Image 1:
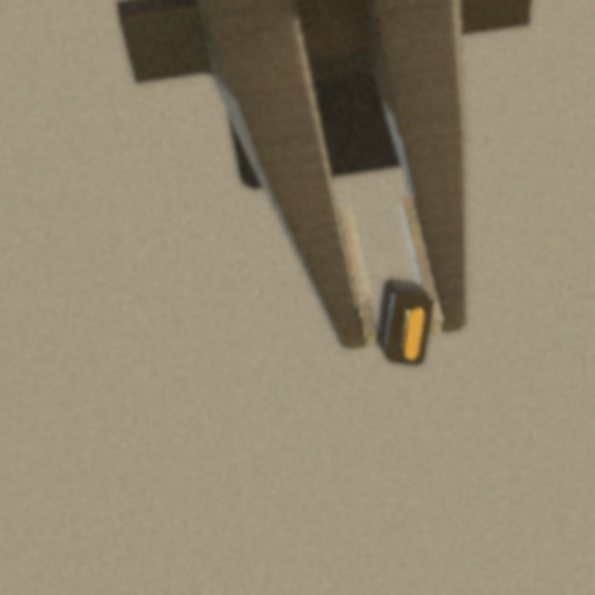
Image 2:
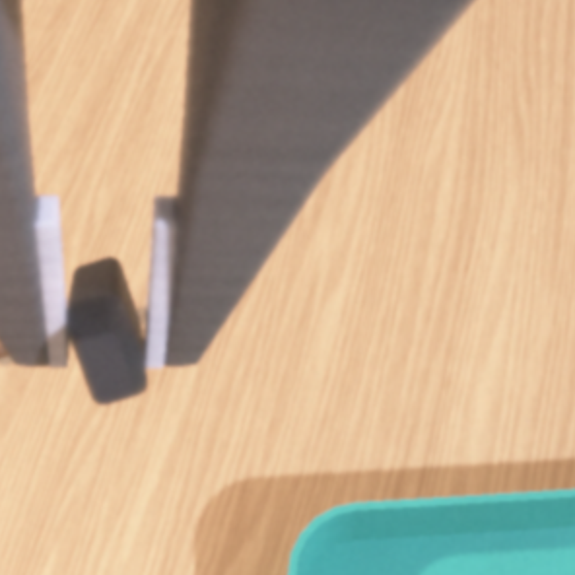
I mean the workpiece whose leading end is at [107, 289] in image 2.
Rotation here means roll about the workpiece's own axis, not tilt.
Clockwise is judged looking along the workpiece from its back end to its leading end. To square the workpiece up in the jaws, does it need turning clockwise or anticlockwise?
clockwise
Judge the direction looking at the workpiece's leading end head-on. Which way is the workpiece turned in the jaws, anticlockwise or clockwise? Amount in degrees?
clockwise, 18°
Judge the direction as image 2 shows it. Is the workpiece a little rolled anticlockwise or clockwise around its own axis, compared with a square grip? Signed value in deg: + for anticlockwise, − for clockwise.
+18
